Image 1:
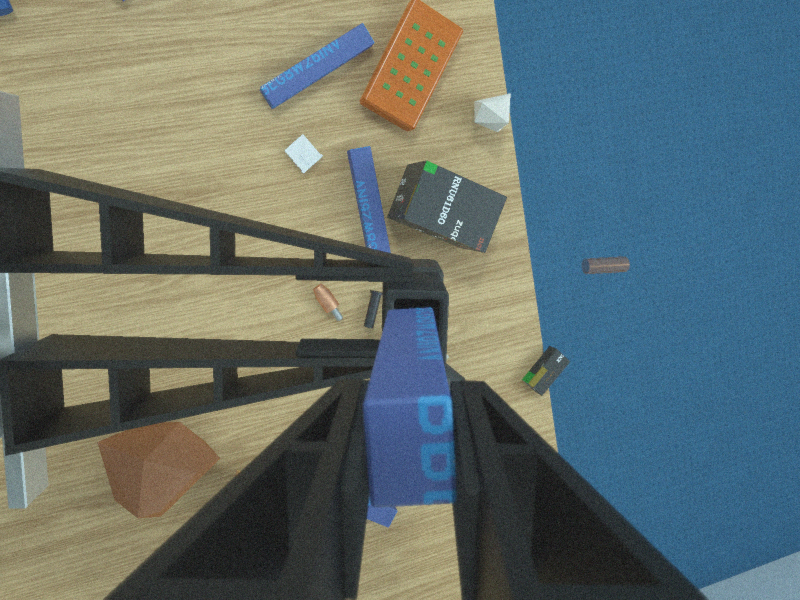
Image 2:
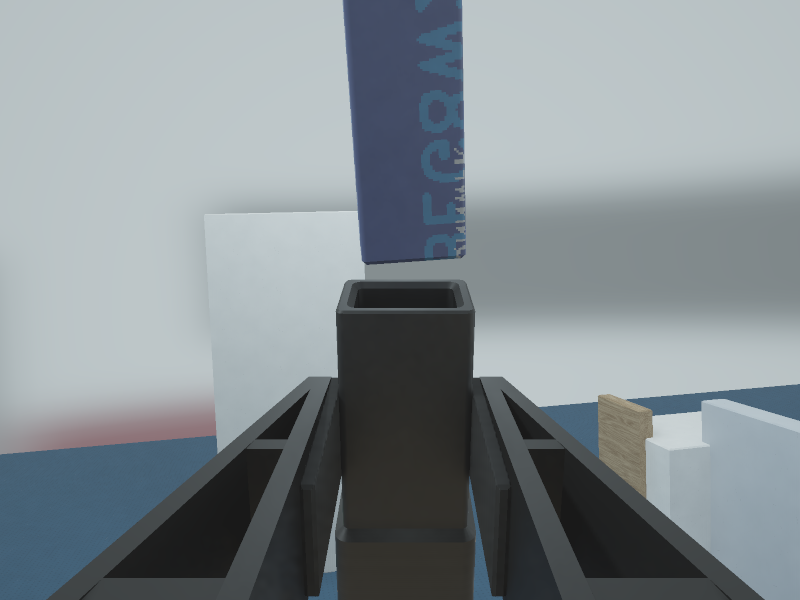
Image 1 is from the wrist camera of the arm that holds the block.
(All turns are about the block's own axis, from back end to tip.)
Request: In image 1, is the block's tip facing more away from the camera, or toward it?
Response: Away
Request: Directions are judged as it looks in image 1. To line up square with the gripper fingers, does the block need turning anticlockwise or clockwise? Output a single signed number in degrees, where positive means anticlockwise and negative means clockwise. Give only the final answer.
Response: -4.1
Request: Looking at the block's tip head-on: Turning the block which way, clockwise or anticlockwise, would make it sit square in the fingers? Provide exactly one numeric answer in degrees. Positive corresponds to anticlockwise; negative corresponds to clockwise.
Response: +4.1
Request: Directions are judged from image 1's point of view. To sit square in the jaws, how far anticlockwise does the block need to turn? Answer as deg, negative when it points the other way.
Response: -4.1
